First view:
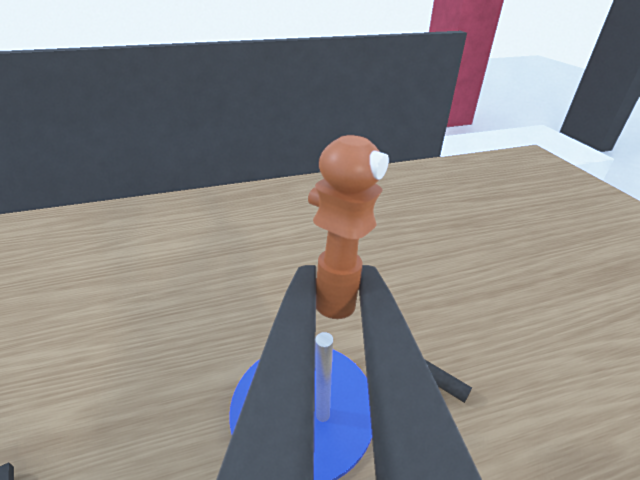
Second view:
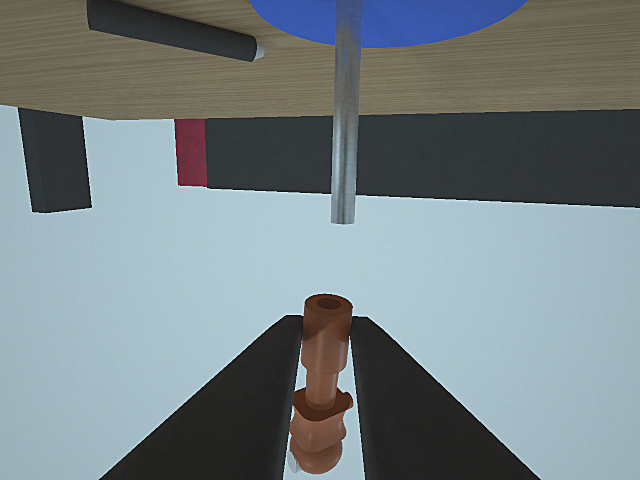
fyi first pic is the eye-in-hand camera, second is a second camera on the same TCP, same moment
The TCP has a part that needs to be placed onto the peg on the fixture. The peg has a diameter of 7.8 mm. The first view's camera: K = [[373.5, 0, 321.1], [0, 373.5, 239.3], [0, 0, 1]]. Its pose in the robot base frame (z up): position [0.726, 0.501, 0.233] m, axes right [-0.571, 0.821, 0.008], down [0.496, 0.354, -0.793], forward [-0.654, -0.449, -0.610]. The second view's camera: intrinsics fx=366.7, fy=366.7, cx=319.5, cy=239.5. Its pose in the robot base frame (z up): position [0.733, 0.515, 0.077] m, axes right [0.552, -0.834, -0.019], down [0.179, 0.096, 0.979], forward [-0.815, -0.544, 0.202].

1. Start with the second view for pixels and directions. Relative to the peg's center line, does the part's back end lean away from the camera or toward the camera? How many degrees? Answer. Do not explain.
away, 4°
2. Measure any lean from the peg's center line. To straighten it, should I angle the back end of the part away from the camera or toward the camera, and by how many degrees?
Toward the camera, 4 degrees
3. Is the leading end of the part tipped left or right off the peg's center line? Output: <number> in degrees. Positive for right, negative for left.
+3
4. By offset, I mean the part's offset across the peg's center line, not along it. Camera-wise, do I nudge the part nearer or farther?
farther
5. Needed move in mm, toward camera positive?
-4.0 mm
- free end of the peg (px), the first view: [324, 339]
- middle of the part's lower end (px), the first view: [335, 304]
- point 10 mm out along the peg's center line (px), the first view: [324, 324]
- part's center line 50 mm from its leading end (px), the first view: [348, 190]
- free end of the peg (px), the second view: [342, 222]
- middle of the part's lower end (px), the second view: [328, 303]
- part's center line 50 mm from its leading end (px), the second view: [317, 426]
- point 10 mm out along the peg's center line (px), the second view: [341, 252]
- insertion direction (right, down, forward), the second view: [0.02, -0.98, -0.20]
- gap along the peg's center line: 26.7 mm
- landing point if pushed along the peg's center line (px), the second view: [330, 224]
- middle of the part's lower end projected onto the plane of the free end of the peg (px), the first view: [333, 346]
